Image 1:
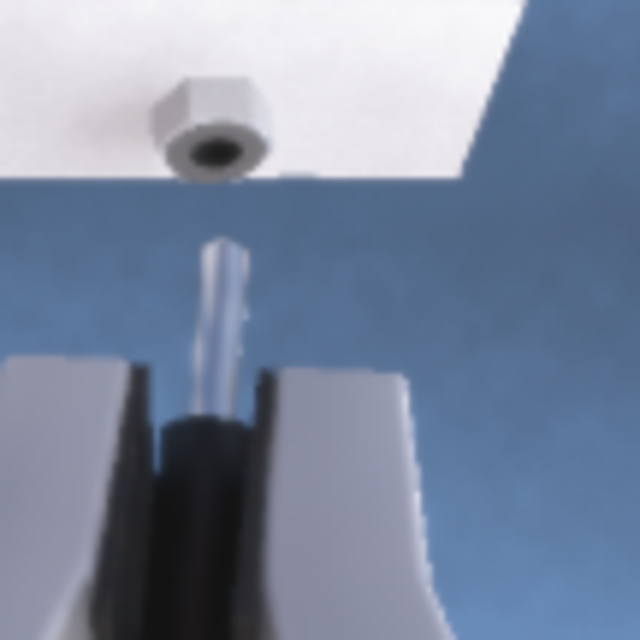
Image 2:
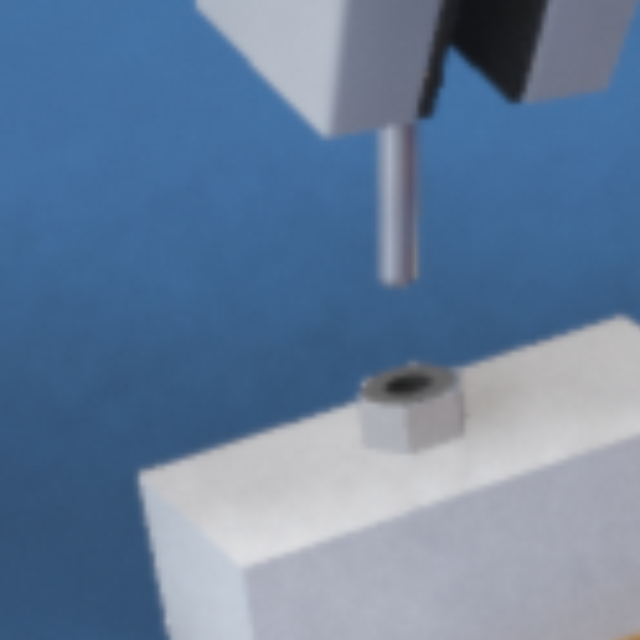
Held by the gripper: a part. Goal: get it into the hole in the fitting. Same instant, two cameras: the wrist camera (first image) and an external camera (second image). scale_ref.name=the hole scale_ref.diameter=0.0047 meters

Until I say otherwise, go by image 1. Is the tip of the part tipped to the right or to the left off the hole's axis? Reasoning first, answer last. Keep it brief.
Tip at (226, 248)
30 mm back along its center line: (198, 576)
If it were straight, that would be at (261, 573)
The difference has a component of 63.1 px to the left
At about 12.86 px/mm, that's 63.1 / 12.86 = 4.9 mm
Its back end leans asin(4.9 / 30) = 9° that way, so its tip points to the right
=> Right
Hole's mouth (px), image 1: (216, 152)
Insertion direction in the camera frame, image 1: [-0.13, -0.89, 0.43]
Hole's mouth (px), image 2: (408, 385)
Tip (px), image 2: (397, 282)
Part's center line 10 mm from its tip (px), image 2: (397, 174)
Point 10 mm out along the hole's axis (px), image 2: (394, 285)
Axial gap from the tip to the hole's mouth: 10.5 mm
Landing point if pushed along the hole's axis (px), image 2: (411, 386)
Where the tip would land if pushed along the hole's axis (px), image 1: (216, 148)
